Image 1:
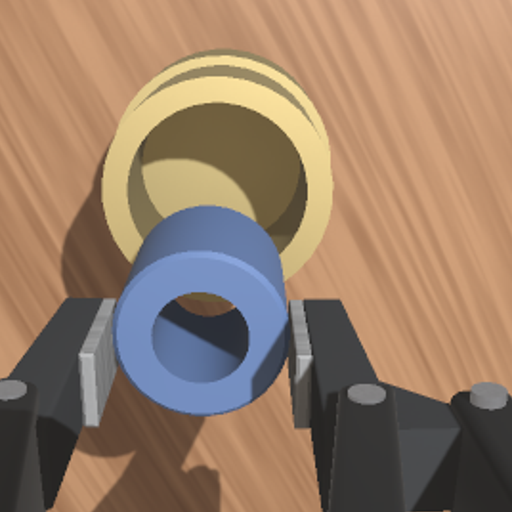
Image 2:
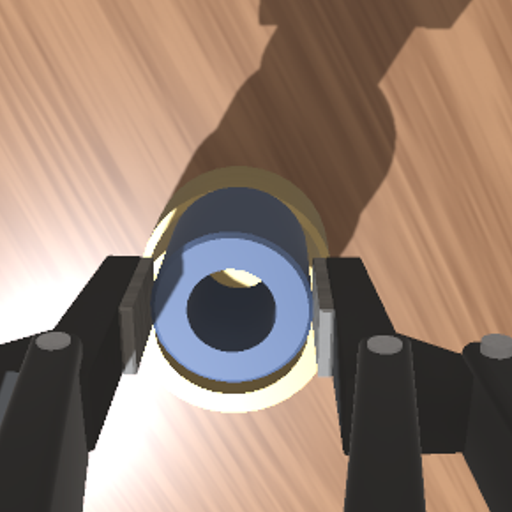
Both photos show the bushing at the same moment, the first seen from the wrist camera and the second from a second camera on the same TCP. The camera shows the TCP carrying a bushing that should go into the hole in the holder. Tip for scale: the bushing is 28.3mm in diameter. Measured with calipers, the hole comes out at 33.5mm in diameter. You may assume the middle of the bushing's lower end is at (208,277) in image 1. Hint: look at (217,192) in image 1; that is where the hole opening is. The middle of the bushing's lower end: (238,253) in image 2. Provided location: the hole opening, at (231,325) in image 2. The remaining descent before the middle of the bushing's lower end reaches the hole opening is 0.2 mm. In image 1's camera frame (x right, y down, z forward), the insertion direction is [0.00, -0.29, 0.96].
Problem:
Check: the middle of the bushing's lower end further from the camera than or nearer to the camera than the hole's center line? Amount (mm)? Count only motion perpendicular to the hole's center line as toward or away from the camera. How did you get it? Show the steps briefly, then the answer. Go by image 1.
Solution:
Image 1: leading end at (208,277), hole at (217,192)
Image 2: leading end at (238,253), hole at (231,325)
Let g be the gap along the axis, d the offset away from image 1's camera, and s the offset to the right in image 1
s ≈ 0.5 mm
In image 1 it looks 16.3 mm out along the axis: 0.22 g + 0.97 d - 0.01 s = 16.3
In image 2 it looks -15.1 mm out along the axis: 0.41 g - 0.91 d - 0.01 s = -15.1
Solving: g = 0.3 mm, d = 16.7 mm
Answer: further, 16.7 mm
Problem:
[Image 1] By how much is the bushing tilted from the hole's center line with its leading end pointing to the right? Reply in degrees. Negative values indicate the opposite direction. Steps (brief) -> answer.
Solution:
Leading end at (208,277)
30 mm back along its center line: (200,337)
If it were straight, that would be at (200,337)
The difference has a component of 0.1 px to the left
At about 6.33 px/mm, that's 0.1 / 6.33 = 0.0 mm
Its tail end leans asin(0.0 / 30) = 0° that way
Answer: 0
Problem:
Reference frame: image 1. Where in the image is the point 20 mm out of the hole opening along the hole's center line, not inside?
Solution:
(213,219)
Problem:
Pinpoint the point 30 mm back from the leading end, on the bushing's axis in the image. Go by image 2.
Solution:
(231,310)
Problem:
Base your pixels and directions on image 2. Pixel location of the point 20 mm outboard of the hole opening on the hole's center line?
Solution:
(226,368)
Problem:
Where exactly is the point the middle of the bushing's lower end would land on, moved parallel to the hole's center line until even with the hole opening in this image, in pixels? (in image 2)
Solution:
(238,252)
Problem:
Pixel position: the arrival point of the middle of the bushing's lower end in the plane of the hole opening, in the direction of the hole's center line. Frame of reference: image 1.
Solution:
(208,277)
